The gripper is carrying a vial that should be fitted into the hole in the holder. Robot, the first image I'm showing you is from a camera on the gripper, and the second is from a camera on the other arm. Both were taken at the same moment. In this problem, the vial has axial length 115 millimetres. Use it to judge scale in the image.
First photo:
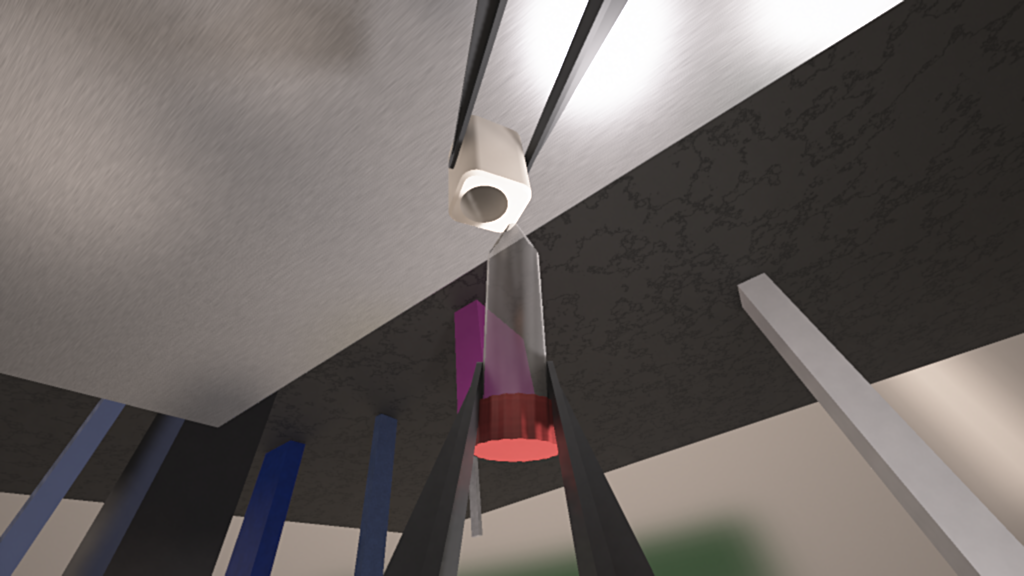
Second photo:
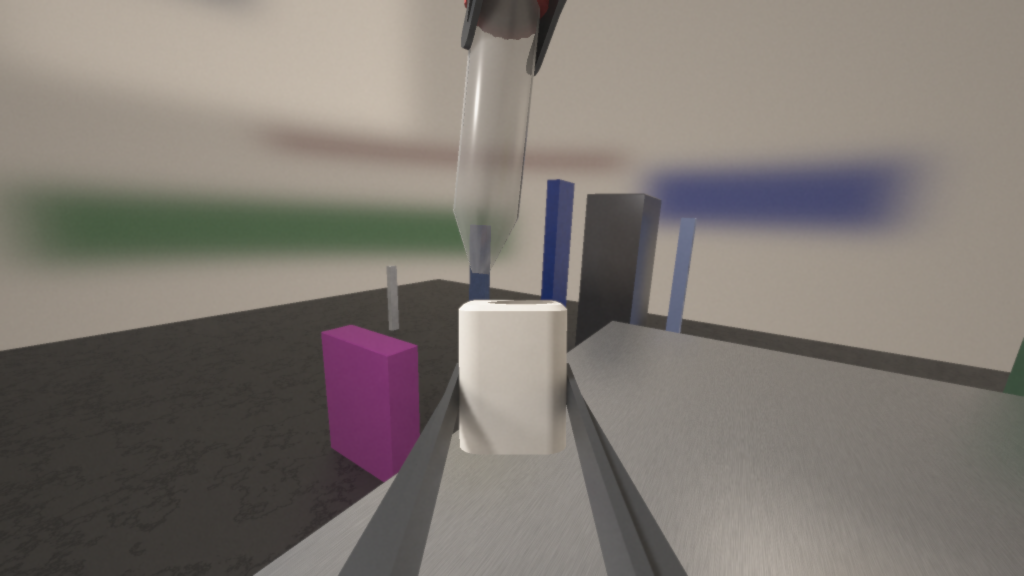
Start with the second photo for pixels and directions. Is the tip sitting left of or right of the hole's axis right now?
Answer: Left
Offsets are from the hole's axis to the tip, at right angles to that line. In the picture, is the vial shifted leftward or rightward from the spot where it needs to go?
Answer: It's shifted leftward.
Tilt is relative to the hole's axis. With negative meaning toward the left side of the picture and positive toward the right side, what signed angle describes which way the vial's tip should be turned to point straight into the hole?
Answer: +6.0°
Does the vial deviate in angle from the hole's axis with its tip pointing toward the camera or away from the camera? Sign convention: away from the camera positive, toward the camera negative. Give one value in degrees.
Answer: 1.0
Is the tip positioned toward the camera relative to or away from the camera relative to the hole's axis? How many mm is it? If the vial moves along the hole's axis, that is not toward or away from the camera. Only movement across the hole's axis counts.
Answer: Away, 1 mm
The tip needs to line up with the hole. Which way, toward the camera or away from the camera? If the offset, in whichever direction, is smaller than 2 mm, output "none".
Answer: none
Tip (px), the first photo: (512, 227)
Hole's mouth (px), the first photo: (484, 205)
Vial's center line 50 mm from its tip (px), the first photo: (513, 301)
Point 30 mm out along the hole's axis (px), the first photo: (487, 246)
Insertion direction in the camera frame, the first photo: [-0.10, -0.83, 0.55]
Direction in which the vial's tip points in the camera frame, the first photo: [-0.01, -0.80, 0.60]
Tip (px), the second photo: (480, 273)
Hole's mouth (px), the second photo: (520, 302)
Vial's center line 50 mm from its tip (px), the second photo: (493, 145)
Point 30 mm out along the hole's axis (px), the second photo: (520, 226)
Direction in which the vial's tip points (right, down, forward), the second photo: [-0.11, 0.99, 0.06]
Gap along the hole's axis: 11 mm
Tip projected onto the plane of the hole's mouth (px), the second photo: (480, 302)
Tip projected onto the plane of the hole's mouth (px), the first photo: (510, 212)
